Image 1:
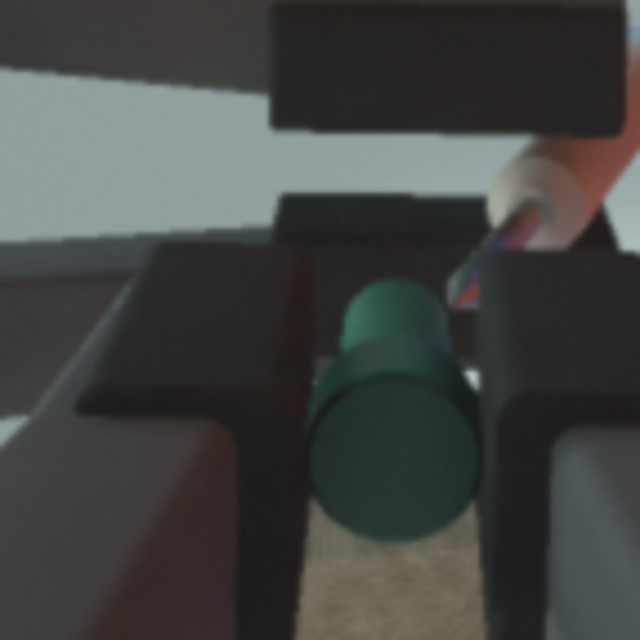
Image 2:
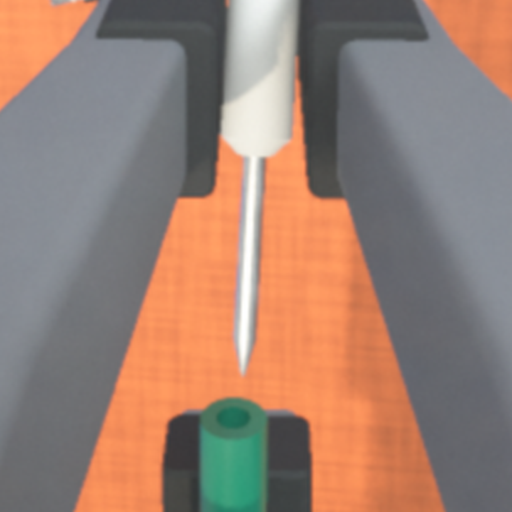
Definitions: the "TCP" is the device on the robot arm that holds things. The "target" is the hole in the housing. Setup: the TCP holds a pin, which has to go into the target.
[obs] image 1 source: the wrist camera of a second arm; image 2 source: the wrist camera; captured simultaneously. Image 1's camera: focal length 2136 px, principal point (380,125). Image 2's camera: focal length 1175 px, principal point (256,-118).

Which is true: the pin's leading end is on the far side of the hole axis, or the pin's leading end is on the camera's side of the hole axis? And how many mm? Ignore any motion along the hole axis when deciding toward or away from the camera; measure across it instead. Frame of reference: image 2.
far side, 3.6 mm
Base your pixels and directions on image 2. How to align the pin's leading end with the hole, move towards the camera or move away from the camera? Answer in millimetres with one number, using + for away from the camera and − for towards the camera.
-3.6
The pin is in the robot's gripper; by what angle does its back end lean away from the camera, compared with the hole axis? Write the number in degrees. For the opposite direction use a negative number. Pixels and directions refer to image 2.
16.2
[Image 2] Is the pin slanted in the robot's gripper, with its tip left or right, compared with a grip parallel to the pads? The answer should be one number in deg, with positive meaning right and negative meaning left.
-3.0
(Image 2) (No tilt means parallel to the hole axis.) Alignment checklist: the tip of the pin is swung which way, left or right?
left
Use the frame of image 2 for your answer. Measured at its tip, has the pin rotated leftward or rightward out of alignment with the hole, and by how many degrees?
Leftward, 3.3°
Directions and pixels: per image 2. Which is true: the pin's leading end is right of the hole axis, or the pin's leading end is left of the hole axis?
right
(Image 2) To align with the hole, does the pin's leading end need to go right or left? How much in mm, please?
left, 1.0 mm
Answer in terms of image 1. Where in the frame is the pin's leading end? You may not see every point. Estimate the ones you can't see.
(452,307)
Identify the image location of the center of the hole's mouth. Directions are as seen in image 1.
(396,329)
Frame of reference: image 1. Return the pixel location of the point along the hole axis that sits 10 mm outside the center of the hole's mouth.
(397,287)
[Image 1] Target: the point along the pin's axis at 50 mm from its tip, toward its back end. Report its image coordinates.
(603,126)
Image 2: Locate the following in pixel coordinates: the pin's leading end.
(243,375)
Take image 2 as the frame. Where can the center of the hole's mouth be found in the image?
(233,417)
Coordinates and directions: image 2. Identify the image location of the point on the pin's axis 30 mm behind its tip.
(259,81)
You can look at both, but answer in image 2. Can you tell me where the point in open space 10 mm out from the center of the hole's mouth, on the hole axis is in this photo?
(233,327)
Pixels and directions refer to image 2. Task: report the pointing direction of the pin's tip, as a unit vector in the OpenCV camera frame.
[-0.06, 1.00, -0.08]
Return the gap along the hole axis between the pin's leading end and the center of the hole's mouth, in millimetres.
2.3 mm
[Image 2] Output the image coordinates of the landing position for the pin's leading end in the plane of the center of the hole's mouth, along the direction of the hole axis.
(242,395)
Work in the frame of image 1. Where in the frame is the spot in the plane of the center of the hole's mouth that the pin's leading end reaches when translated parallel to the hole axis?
(452,317)
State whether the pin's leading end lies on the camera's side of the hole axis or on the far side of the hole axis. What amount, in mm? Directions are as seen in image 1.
camera's side, 0.7 mm
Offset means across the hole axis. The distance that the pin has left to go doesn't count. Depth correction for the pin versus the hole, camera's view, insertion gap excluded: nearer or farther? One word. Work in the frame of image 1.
farther
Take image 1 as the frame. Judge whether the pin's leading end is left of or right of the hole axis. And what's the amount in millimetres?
right, 3.6 mm
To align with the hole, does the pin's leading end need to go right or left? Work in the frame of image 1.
left
